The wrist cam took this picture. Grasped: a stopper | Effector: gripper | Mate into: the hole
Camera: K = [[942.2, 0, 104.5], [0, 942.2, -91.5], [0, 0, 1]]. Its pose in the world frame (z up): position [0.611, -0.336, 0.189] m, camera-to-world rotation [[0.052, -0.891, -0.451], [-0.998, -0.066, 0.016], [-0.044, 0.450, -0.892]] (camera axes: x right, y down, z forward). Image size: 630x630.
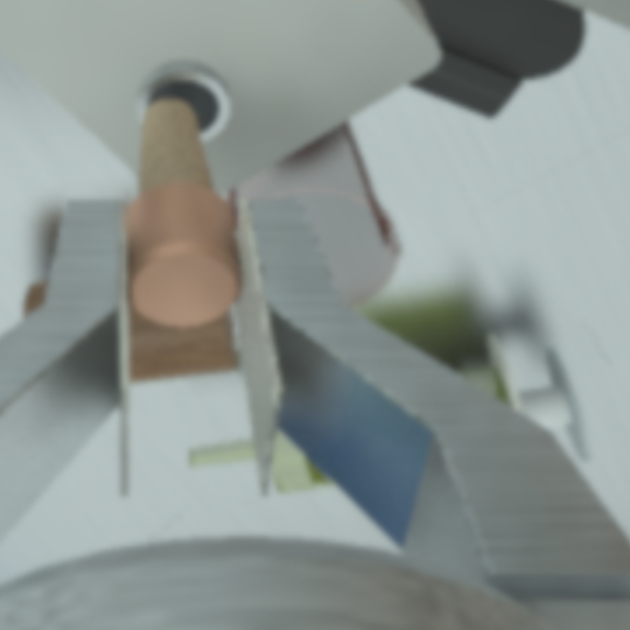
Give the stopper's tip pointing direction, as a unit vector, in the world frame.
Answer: [0.02, 0.04, -1.00]
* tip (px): (169, 119)

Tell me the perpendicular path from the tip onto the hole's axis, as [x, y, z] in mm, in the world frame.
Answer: [-0.2, -2.5, 0.0]
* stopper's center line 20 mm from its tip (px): (177, 213)
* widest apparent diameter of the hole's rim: 73 px
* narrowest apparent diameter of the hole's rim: 58 px
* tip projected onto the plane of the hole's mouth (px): (168, 107)
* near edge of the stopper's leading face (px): (168, 99)

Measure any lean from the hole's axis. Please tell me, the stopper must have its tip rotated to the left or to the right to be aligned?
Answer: To the right.

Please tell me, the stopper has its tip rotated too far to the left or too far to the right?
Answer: Too far to the left.

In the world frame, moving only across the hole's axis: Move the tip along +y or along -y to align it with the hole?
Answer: -y
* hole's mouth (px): (183, 109)
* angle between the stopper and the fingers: 0 deg
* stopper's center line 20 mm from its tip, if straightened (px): (171, 210)

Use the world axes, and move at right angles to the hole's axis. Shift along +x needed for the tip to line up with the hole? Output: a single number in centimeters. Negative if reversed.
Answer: -0.02
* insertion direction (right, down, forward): [0.04, -0.45, 0.89]
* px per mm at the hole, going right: 6.1
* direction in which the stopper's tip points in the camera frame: [0.00, -0.47, 0.88]
